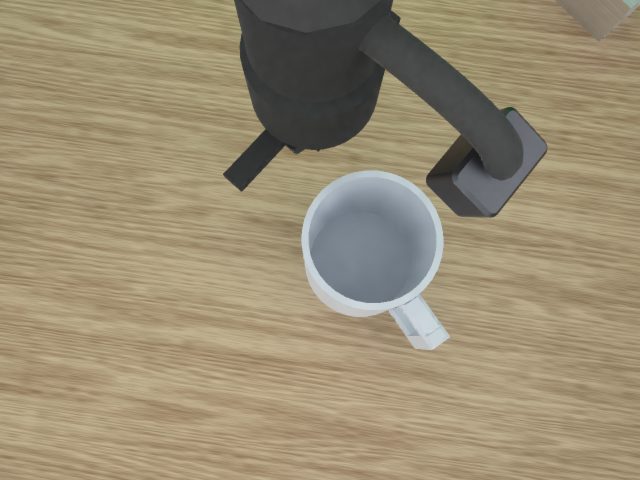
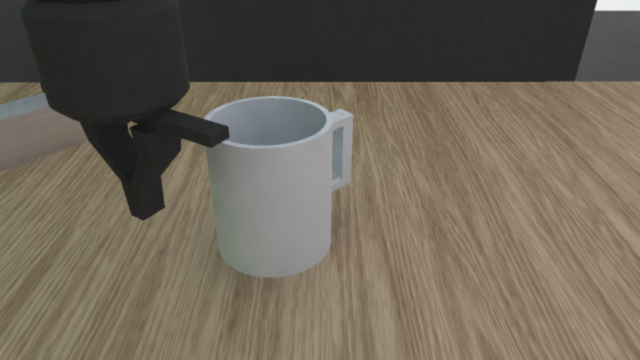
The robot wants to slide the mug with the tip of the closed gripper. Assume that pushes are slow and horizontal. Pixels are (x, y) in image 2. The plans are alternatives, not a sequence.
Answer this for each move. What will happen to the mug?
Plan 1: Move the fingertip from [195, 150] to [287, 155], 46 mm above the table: It slides, and turns clockwise by about 30° (seen from above).
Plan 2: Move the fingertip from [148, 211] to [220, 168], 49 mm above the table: It slides, and turns clockwise by about 15° (seen from above).
